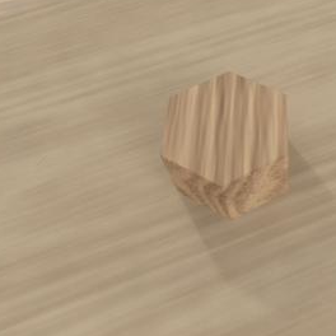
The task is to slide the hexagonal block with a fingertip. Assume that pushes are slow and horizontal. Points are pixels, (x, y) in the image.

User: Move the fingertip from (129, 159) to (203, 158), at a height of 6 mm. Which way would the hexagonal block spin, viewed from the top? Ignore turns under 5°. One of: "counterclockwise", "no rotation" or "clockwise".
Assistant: no rotation
